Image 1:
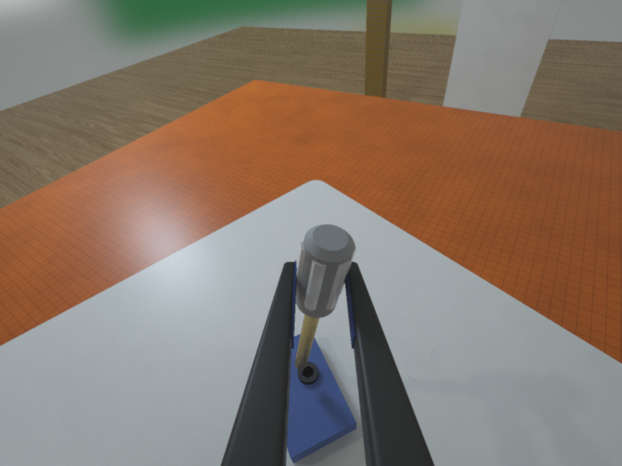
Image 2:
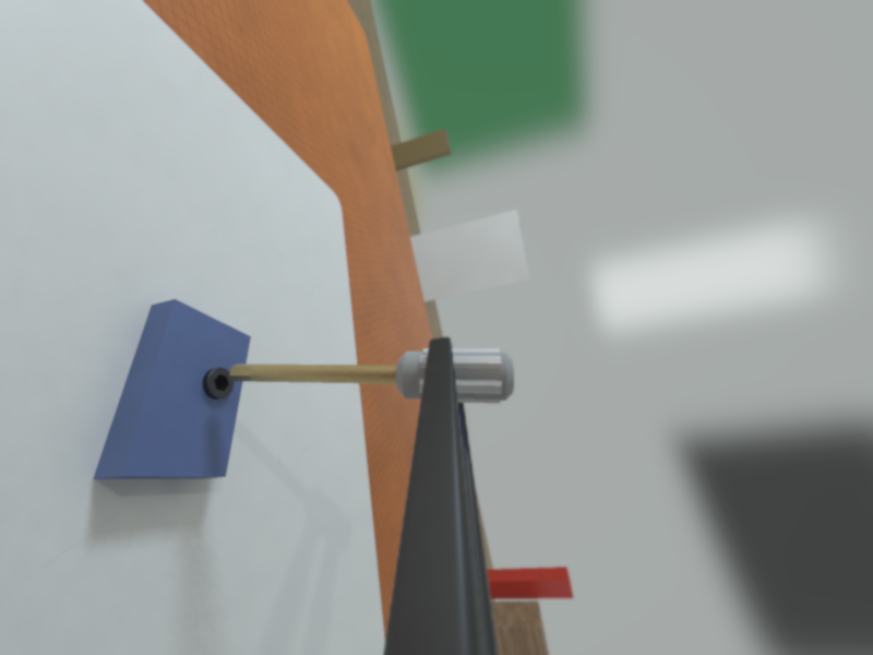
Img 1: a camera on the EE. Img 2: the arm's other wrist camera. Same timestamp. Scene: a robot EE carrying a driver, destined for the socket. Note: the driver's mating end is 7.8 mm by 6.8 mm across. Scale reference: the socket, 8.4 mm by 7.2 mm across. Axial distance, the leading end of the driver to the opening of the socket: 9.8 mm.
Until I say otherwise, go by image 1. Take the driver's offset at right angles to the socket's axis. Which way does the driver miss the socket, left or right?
left
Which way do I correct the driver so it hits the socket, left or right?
right
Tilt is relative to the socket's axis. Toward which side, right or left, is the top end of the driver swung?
right
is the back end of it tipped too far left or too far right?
right
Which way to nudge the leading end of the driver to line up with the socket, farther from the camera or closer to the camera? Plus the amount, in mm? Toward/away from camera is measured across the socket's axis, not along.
closer, 2 mm
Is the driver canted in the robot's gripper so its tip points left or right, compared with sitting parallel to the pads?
left
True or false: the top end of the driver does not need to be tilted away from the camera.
False
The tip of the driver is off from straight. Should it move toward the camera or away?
toward
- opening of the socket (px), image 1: (308, 372)
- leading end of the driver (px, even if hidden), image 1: (300, 364)
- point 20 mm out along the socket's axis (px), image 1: (304, 358)
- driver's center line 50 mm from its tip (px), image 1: (309, 327)
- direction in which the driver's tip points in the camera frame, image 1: [-0.12, 0.69, 0.71]
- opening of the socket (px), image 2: (221, 382)
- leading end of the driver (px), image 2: (234, 372)
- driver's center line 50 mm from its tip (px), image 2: (342, 373)
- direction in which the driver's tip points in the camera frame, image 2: [-0.99, 0.00, 0.11]
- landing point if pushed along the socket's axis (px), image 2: (216, 375)
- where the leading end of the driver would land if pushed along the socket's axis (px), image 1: (302, 371)
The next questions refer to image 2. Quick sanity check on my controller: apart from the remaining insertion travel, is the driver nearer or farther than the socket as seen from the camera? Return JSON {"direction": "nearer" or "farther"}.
{"direction": "nearer"}
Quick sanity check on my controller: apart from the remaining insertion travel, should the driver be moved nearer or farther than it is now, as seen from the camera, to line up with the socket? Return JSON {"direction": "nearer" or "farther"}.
{"direction": "farther"}
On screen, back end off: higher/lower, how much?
Lower, 10°
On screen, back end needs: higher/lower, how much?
Higher, 10°
